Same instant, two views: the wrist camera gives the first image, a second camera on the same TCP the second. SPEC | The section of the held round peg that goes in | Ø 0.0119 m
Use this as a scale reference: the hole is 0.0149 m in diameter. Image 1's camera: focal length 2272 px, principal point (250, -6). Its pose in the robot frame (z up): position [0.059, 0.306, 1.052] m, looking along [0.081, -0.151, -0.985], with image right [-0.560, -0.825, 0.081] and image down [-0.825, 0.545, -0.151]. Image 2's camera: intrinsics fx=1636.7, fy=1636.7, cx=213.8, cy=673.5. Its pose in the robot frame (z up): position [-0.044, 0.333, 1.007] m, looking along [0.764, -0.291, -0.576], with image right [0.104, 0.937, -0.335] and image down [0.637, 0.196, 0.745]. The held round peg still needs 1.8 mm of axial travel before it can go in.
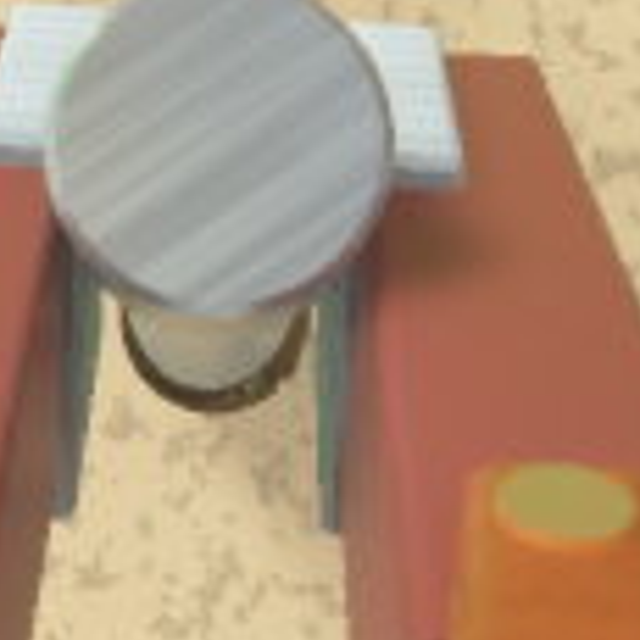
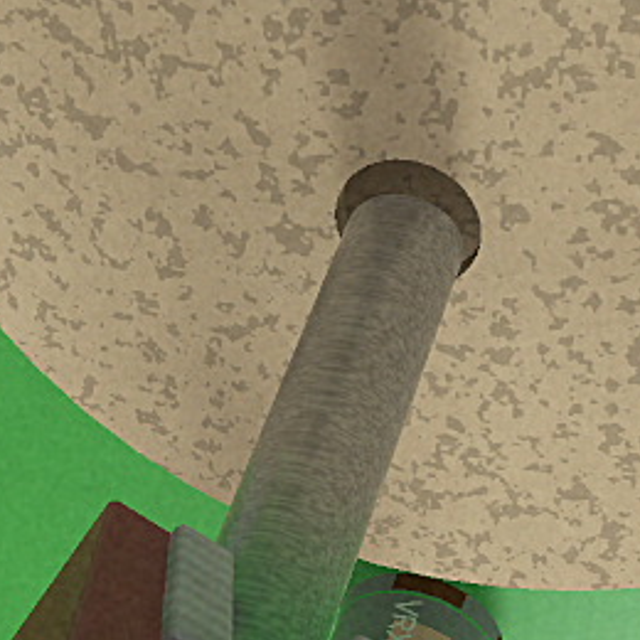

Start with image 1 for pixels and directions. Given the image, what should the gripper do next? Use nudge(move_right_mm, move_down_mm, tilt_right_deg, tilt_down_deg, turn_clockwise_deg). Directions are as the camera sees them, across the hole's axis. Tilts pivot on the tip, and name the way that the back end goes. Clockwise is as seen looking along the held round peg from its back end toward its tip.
nudge(0.6, 0.5, 3, 4, 0)
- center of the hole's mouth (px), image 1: (215, 317)
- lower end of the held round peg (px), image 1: (209, 310)
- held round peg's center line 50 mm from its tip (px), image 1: (214, 235)
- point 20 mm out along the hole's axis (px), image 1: (234, 314)
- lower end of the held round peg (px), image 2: (404, 243)
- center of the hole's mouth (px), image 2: (407, 225)
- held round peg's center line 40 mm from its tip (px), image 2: (285, 553)
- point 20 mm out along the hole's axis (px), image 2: (349, 354)
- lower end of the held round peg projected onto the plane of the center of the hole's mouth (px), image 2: (409, 232)
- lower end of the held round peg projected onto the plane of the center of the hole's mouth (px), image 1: (208, 310)
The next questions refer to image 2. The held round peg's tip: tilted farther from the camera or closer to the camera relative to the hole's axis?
closer
